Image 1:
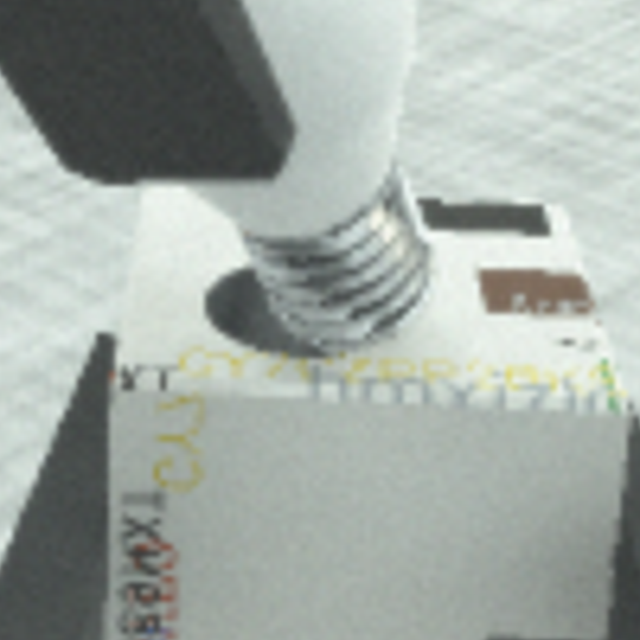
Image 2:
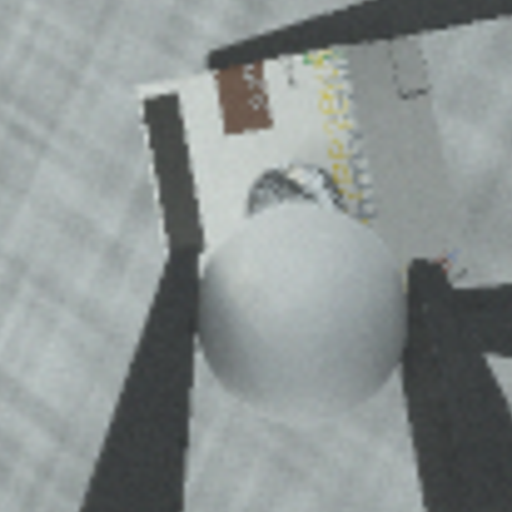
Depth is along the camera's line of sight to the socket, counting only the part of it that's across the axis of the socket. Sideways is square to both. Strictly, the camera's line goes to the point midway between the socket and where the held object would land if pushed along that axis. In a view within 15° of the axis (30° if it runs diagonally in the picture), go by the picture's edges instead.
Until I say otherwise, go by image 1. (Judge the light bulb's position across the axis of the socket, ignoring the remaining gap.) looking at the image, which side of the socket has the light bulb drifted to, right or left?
right
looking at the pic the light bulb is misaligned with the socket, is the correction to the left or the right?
to the left
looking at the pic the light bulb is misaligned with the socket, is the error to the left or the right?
to the right
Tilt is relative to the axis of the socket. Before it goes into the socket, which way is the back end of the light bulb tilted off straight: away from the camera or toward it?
The back end is tilted 20° toward the camera.
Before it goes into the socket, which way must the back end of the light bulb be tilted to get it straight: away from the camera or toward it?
The back end must be tilted 20° away from the camera.
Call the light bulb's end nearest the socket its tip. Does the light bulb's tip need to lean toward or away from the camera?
It needs to lean toward the camera.
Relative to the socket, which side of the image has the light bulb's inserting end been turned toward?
Right
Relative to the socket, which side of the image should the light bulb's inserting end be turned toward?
Left
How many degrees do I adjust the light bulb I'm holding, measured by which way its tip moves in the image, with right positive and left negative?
-19°
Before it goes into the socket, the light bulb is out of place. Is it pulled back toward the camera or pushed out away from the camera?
Pulled back
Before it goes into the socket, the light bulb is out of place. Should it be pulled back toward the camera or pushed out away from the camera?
Pushed out
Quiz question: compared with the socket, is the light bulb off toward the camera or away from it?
Toward it
